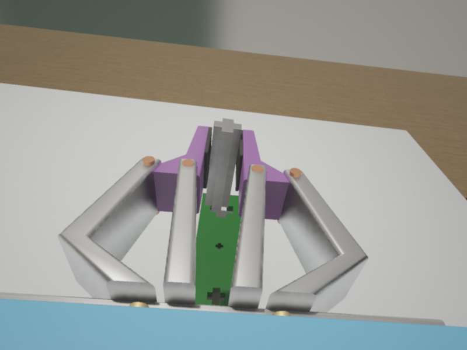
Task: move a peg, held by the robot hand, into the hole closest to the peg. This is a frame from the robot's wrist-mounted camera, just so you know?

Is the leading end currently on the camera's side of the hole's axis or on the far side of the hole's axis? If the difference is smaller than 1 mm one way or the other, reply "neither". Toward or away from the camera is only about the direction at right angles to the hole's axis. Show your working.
Leading end at (216, 203), hole at (216, 296)
Gap along the axis ≈ 89.1 mm
Pushed straight in, it lands at (210, 290)
Its miss has a component of 5.6 px away from the camera
Scale that way ≈ 1.25 px/mm
Offset = 5.6 / 1.25 = 4.5 mm
Answer: Far side

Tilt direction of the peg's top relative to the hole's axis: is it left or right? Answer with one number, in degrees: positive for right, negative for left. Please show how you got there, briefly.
Leading end at (216, 203)
30 mm back along its center line: (222, 159)
If it were straight, that would be at (219, 159)
The difference has a component of 3.0 px right
At about 1.98 px/mm, that's 3.0 / 1.98 = 1.5 mm
Its top leans asin(1.5 / 30) = 3° that way, so its leading end points left
Answer: 3

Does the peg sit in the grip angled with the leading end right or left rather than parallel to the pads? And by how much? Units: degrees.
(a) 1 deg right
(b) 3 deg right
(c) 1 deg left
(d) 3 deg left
d
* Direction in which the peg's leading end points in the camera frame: [-0.14, 0.79, 0.60]
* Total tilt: 3 deg
